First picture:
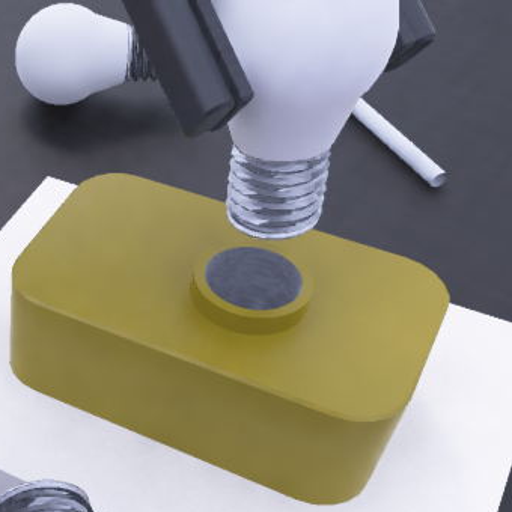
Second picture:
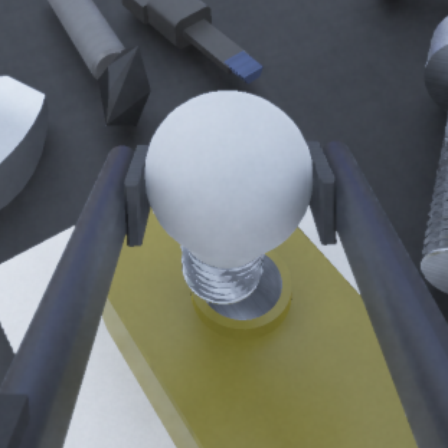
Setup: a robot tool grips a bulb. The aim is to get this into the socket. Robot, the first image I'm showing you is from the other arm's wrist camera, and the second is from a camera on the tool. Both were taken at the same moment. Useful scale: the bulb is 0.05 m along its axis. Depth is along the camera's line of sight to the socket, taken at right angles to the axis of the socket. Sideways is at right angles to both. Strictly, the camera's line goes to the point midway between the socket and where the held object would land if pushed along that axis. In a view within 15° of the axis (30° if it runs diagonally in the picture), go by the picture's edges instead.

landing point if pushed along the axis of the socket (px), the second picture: (222, 296)
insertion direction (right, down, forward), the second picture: [0.09, 0.75, 0.66]
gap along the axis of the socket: 11.1 mm
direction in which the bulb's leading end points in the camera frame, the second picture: [0.04, 0.68, 0.73]
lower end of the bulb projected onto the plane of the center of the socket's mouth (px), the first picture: (259, 260)
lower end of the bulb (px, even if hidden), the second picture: (221, 267)
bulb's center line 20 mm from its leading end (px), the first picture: (285, 118)
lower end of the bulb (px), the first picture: (271, 215)
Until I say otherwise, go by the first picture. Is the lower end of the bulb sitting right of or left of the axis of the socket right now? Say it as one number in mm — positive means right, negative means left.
0.2
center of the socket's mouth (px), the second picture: (240, 281)
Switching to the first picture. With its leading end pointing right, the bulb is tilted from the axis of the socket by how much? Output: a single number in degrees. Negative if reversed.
6.4
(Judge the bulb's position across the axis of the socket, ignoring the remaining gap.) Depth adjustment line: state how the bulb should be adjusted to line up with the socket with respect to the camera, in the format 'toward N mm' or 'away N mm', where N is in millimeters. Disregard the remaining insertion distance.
toward 5.3 mm
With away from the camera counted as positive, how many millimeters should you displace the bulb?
-5.3 mm
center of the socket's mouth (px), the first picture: (253, 277)
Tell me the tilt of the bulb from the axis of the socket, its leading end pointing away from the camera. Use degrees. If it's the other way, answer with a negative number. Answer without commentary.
-1.5
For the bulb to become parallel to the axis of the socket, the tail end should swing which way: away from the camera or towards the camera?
towards
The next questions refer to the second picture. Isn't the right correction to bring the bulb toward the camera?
No
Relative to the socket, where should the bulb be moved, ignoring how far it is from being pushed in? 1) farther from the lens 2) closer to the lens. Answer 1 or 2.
1
